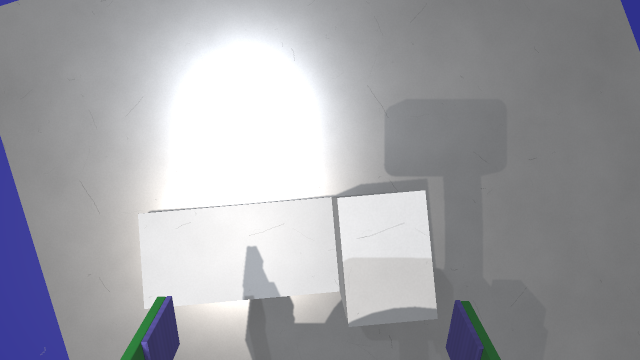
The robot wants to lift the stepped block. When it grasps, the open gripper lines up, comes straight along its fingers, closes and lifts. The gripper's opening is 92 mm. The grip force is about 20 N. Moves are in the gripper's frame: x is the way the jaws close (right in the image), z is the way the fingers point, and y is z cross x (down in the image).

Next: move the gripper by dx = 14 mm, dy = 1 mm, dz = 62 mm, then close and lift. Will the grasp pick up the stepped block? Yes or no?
Yes

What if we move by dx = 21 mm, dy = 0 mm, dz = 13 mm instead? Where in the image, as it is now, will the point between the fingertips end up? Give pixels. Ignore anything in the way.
[369, 296]

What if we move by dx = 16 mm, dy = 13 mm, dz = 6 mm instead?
[358, 337]
